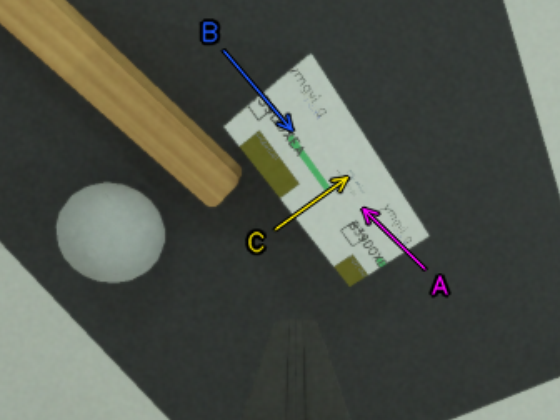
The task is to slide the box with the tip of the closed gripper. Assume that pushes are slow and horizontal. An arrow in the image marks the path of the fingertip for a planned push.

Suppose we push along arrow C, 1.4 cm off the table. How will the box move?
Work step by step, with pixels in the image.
The push goes from (275, 229) to (346, 178).
In the image, it goes mostly right.
The center of mass is at (329, 171). Projected to the push's height, it's at (327, 164).
The push's line passes below the center of mass.
Pushing right, below the center of mass, turns it counterclockwise.
Answer: It slides, and turns counterclockwise by about 35° (seen from above).
